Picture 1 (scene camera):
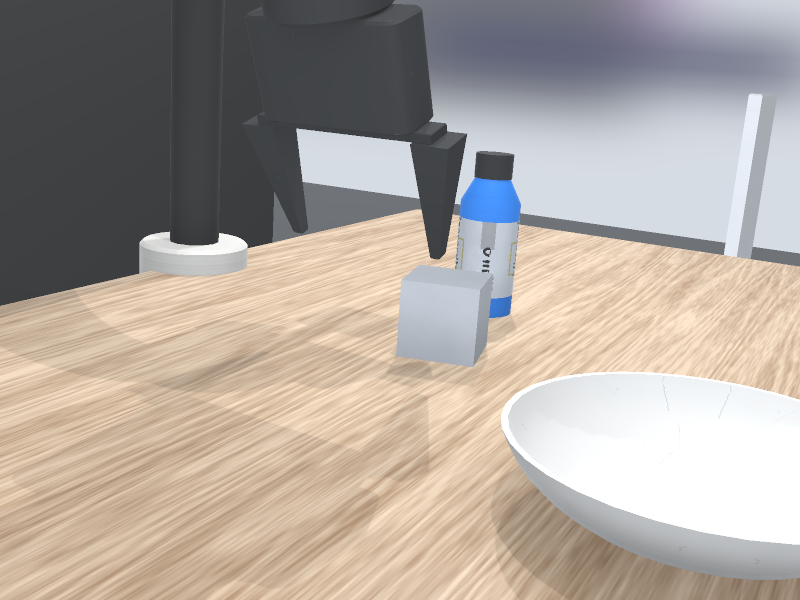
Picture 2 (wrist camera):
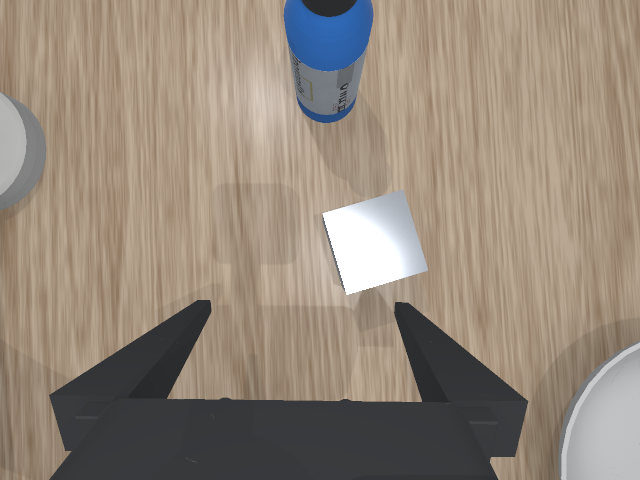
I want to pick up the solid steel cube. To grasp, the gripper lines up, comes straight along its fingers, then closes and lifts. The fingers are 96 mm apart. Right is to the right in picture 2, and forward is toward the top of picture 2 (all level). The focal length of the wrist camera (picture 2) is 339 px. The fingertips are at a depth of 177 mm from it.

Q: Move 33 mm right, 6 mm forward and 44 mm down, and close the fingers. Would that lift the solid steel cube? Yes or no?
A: No

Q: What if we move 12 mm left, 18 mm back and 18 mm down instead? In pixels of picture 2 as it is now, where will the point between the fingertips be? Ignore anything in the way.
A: [283, 332]

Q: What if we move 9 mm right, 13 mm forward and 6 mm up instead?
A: [320, 282]

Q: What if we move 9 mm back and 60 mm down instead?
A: [307, 306]

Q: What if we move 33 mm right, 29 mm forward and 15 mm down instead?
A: [361, 251]
